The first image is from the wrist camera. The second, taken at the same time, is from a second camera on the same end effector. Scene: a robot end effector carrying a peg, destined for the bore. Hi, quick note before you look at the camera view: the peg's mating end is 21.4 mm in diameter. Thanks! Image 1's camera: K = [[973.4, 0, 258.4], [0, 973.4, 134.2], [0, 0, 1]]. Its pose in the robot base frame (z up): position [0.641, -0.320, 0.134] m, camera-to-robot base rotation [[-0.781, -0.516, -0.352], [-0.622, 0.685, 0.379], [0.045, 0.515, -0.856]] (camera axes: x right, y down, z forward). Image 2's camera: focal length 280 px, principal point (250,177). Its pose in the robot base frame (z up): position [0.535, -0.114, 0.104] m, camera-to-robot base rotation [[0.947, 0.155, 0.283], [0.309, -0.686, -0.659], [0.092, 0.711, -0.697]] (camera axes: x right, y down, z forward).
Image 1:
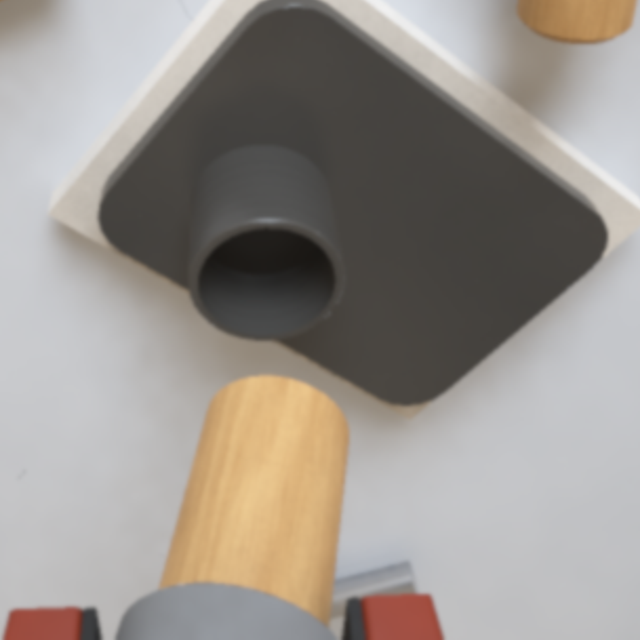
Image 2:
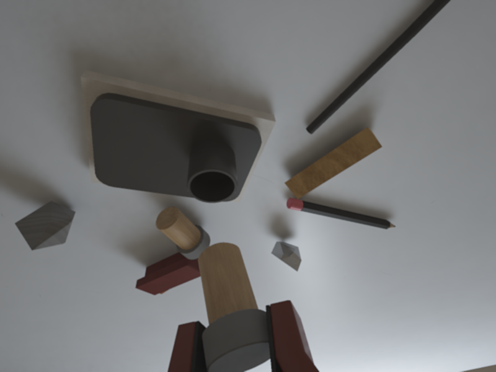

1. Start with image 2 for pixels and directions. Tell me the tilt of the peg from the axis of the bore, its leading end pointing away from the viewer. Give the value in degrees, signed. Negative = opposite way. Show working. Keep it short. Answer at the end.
Leading end at (218,253)
30 mm back along its center line: (232,311)
If it were straight, that would be at (219,316)
The difference has a component of 2.6 px toward the viewer
At about 0.84 px/mm, that's 2.6 / 0.84 = 3.1 mm
Its back end leans asin(3.1 / 30) = 6° that way, so its leading end points away from the viewer
So: 6
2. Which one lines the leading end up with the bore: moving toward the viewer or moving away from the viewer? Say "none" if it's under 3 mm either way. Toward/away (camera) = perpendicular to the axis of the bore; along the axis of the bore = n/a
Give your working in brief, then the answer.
Image 2: leading end at (218,253), bore at (212,187)
Image 1: leading end at (279,418), bore at (266,283)
Let g be the gap along the axis, d the offset away from image 2's camera, and s the offset to the right in image 2
s ≈ 3.2 mm
In image 2 it looks 33.3 mm out along the axis: 0.73 g + 0.68 d - 0.01 s = 33.3
In image 1 it looks 20.0 mm out along the axis: 0.64 g - 0.67 d - 0.37 s = 20.0
Solving: g = 39.7 mm, d = 6.3 mm
So: Toward
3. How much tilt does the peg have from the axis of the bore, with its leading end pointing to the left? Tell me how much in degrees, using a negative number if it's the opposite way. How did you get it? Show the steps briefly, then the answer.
Leading end at (218,253)
30 mm back along its center line: (232,311)
If it were straight, that would be at (219,316)
The difference has a component of 12.8 px to the right
At about 2.36 px/mm, that's 12.8 / 2.36 = 5.4 mm
Its back end leans asin(5.4 / 30) = 10° that way, so its leading end points to the left
So: 10
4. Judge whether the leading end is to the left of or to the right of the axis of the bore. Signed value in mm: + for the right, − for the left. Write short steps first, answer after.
Leading end at (218,253), bore at (212,187)
Gap along the axis ≈ 39.6 mm
Pushed straight in, it lands at (218,194)
Its miss has a component of 5.5 px to the right
Scale that way ≈ 1.7 px/mm
Offset = 5.5 / 1.7 = 3.2 mm
So: 3.2
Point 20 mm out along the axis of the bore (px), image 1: (272,359)
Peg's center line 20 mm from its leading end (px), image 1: (257,534)
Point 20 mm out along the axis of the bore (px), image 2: (212,214)
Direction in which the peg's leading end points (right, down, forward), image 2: [-0.28, -0.62, 0.73]
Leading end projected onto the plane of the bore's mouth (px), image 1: (265,254)
